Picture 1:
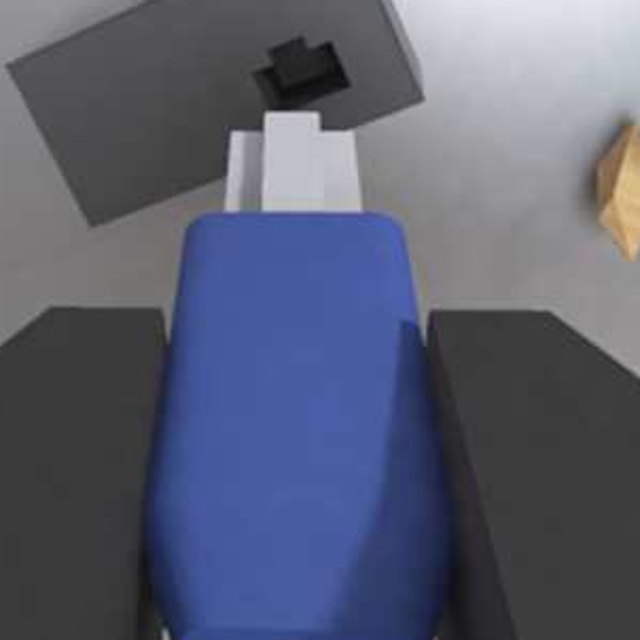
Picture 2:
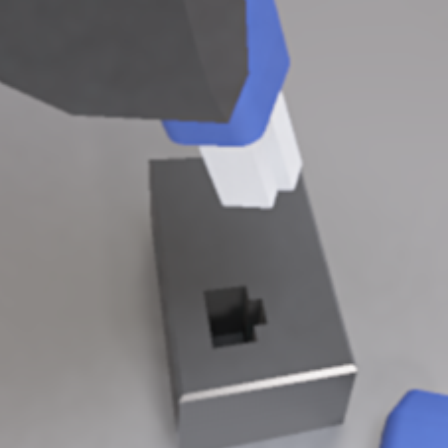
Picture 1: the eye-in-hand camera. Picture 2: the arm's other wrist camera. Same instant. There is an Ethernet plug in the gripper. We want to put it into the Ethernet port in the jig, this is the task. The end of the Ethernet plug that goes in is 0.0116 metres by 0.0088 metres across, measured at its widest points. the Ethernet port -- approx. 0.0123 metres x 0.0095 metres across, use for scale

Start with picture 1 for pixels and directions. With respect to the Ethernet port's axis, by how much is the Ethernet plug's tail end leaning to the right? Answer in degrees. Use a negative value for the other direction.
10

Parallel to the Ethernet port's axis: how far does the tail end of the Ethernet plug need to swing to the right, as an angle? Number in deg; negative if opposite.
-10

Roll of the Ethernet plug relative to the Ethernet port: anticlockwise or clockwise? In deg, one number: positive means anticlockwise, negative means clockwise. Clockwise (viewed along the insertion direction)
-24

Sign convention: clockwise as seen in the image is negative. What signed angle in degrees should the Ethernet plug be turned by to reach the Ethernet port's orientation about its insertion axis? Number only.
24

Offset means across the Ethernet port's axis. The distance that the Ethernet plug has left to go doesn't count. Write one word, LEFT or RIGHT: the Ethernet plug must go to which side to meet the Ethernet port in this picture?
LEFT

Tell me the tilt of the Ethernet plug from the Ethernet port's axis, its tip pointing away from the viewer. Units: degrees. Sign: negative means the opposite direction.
-13

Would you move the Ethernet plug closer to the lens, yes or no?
No
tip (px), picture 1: [292, 158]
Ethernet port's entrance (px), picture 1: [301, 79]
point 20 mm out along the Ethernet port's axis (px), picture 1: [286, 126]
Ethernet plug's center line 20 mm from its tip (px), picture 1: [294, 307]
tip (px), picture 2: [259, 175]
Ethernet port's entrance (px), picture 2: [230, 316]
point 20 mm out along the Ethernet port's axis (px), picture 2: [235, 242]
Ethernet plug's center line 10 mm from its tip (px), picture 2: [241, 125]
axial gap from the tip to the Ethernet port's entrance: 38.6 mm
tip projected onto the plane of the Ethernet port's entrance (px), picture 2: [245, 331]
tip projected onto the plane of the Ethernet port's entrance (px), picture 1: [319, 57]
